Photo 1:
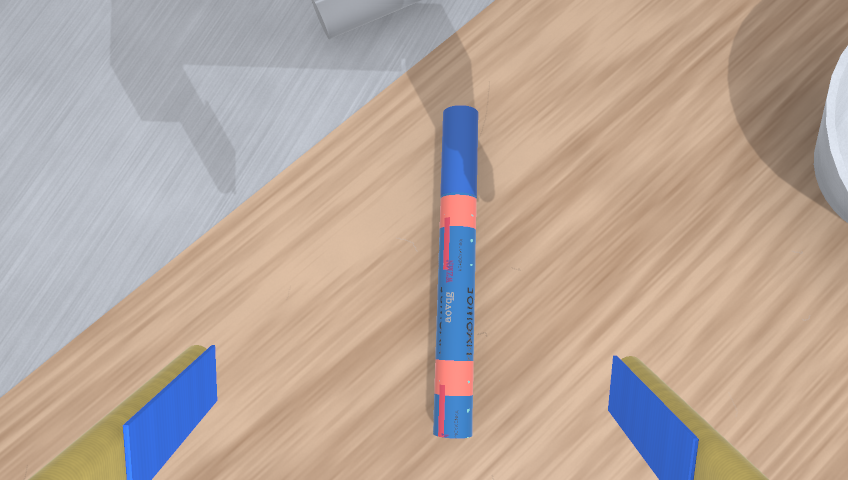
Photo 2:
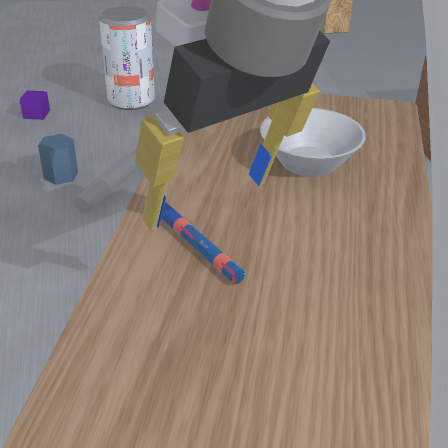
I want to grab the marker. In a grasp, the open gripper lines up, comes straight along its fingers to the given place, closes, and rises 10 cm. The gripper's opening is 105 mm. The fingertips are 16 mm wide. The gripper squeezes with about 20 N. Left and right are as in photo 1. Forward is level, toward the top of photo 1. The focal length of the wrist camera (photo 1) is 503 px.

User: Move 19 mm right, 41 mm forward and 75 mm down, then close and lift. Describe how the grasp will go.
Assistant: It's held firmly, and lifts cleanly.
